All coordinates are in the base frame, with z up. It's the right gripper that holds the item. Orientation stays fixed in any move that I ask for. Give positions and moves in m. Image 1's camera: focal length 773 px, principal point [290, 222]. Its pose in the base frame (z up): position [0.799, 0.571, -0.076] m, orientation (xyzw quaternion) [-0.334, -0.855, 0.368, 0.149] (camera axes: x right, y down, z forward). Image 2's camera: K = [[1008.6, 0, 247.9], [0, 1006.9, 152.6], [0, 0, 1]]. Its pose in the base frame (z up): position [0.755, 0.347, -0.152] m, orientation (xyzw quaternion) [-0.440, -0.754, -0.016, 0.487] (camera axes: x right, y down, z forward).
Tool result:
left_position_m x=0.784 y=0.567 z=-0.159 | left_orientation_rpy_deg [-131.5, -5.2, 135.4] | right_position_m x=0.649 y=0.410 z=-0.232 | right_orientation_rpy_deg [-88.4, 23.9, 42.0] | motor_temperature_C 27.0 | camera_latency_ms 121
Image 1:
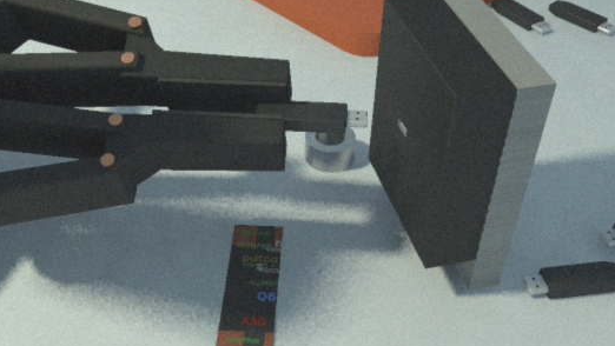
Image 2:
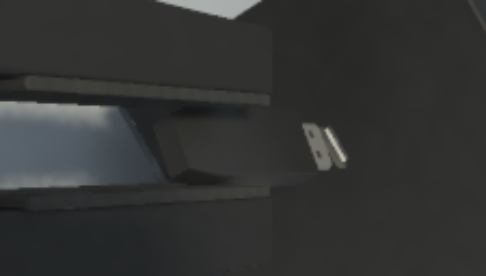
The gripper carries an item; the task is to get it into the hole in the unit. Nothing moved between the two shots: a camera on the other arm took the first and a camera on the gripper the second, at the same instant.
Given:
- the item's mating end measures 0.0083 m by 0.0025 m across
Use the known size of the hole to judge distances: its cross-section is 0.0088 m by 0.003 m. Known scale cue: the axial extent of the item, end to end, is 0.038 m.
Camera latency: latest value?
121 ms

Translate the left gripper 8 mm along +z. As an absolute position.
x=0.784 y=0.567 z=-0.151
